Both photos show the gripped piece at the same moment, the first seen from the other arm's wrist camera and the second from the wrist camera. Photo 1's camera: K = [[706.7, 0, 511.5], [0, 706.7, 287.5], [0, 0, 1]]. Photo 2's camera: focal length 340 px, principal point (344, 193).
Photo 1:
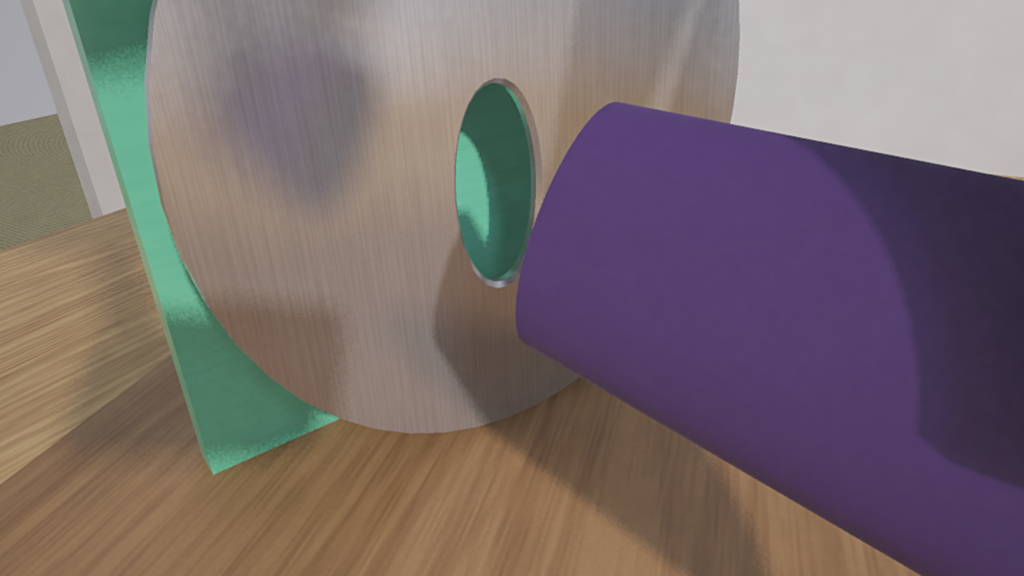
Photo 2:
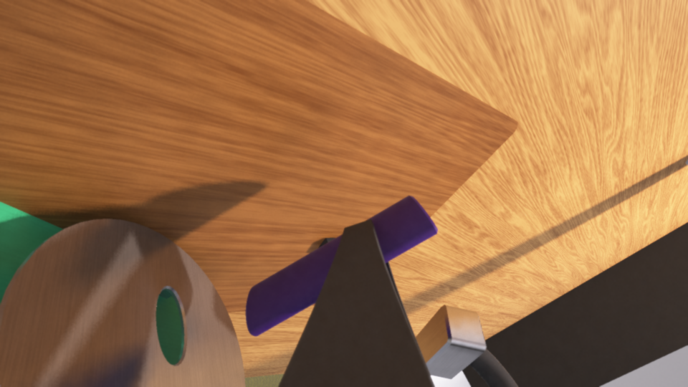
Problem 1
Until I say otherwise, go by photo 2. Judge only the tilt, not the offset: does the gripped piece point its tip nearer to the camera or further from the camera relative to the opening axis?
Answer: Further
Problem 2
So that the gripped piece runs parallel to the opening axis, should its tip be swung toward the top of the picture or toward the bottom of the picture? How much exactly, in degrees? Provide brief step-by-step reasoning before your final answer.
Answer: Tip at (254, 309)
50 mm back along its center line: (334, 263)
If it were straight, that would be at (336, 265)
The difference has a component of 2.8 px toward the top of the picture
At about 1.94 px/mm, that's 2.8 / 1.94 = 1.4 mm
Its tail end leans asin(1.4 / 50) = 2° that way, so its tip points toward the bottom of the picture
=> Up, 2°
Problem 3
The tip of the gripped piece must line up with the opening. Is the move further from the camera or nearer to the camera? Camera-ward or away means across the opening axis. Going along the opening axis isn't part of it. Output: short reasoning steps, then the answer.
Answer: Photo 2: tip at (254, 309), opening at (172, 323)
Photo 1: tip at (568, 224), opening at (500, 189)
Let g be the gap along the axis, d the offset away from photo 2's camera, and s the offset downward in photo 2
s ≈ 14.2 mm
In photo 2 it looks 36.2 mm out along the axis: 0.82 g + 0.57 d - 0.02 s = 36.2
In photo 1 it looks 1.3 mm across the axis (down is positive): 0.86 d - 0.51 s = 1.3
Solving: g = 37.6 mm, d = 9.9 mm
=> Nearer
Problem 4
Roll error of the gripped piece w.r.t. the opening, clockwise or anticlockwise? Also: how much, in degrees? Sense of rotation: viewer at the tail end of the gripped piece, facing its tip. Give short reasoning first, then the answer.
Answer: Across its tip, its midline runs from (246, 301) to (261, 318)
Matched to the opening, that would run from (246, 307) to (261, 312)
So it's rolled about 30° clockwise
=> Clockwise, 30°
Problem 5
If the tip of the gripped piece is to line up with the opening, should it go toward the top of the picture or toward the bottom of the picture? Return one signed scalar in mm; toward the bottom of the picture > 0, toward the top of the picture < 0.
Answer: -14.2
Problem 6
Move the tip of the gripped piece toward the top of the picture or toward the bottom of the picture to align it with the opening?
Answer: Up
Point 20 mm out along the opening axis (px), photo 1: (568, 214)
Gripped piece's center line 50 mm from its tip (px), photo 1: (933, 363)
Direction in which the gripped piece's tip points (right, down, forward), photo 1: [-0.64, -0.33, 0.69]
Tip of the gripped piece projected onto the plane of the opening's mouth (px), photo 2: (194, 342)
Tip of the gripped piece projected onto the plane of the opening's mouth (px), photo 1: (430, 170)
